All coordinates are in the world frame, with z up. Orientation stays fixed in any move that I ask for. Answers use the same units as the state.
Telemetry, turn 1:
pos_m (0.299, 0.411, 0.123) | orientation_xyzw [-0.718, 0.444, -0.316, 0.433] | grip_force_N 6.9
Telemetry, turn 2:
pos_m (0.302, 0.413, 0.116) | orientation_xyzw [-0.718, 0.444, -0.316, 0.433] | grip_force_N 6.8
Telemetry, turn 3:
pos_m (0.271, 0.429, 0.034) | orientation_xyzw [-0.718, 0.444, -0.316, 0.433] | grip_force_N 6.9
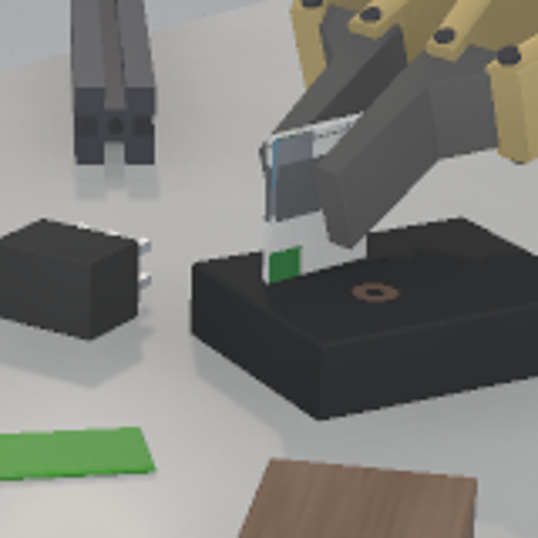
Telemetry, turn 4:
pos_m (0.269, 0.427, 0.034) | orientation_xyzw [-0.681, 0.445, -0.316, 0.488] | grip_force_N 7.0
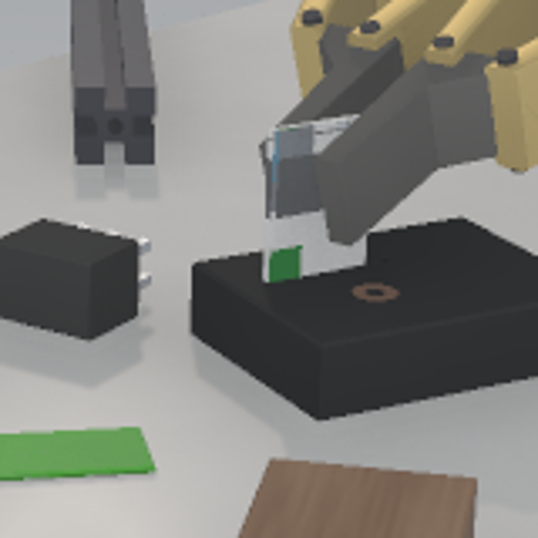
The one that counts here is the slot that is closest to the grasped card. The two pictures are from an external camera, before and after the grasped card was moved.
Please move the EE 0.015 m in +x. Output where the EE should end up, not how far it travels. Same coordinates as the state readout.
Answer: (0.284, 0.427, 0.034)
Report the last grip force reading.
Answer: 7.0 N
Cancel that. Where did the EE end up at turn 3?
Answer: (0.271, 0.429, 0.034)
